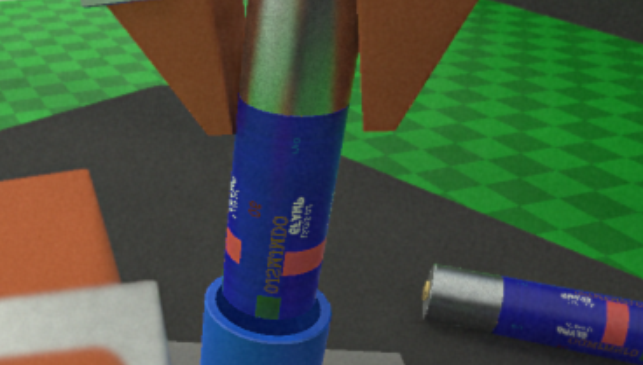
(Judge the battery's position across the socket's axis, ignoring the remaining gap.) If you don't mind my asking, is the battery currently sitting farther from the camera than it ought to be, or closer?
farther
